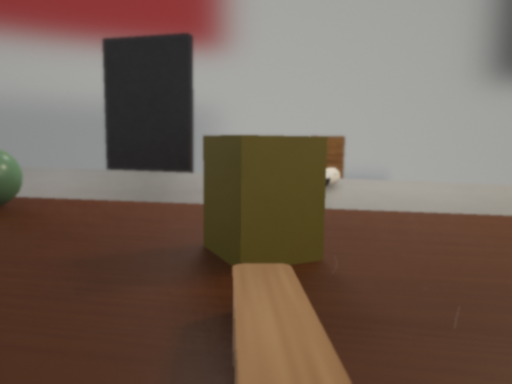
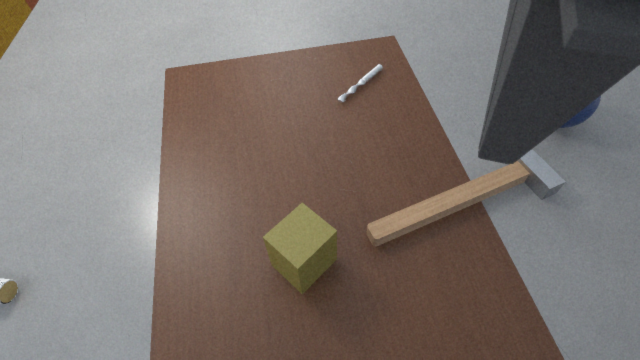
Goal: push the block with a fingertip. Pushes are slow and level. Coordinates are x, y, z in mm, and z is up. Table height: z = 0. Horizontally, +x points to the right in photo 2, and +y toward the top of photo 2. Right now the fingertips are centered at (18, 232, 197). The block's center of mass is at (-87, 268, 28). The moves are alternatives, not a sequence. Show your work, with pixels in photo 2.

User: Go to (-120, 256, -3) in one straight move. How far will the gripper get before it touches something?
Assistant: Path of the gripper's tip: (494, 156) to (268, 276)
Height above the table: 197 mm to -3 mm
After 174 mm, a finger hits the block at (310, 256).
Answer: About 174 mm

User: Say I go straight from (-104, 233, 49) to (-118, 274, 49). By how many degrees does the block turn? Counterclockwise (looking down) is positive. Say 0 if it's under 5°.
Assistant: Center of mass: (302, 248)
Path: (278, 278) to (264, 232)
Looking along the push, its line passes 27 mm left of the center of mass.
Pushing on the left turns it clockwise.
Answer: -22

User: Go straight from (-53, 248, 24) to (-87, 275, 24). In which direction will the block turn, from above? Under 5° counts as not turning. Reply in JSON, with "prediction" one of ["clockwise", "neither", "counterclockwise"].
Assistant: Center of mass: (302, 248)
Path: (340, 272) to (302, 244)
Looking along the push, its line passes 5 mm right of the center of mass.
Pushing on the right turns it counterclockwise.
Answer: {"prediction": "counterclockwise"}

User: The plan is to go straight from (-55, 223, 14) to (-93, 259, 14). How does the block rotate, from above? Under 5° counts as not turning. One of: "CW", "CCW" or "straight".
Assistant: Center of mass: (302, 248)
Path: (339, 305) to (296, 266)
Looking along the push, its line passes 11 mm left of the center of mass.
Pushing on the left turns it clockwise.
Answer: CW

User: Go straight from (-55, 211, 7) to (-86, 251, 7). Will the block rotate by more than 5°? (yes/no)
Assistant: Center of mass: (302, 248)
Path: (339, 321) to (304, 276)
Looking along the push, its line passes 9 mm left of the center of mass.
Pushing on the left turns it clockwise.
Answer: yes

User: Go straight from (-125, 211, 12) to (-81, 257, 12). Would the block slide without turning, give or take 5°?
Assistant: Center of mass: (302, 248)
Path: (256, 320) to (309, 268)
Looking along the push, its line passes 12 mm right of the center of mass.
Pushing on the right turns it counterclockwise.
Answer: No
